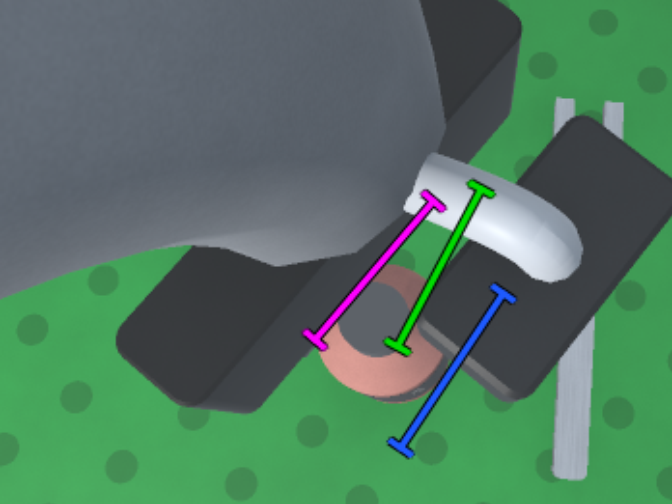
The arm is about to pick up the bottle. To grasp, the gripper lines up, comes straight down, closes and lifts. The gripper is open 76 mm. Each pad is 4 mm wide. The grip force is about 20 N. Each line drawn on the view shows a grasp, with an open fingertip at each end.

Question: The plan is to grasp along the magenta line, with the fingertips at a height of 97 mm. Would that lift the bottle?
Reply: No
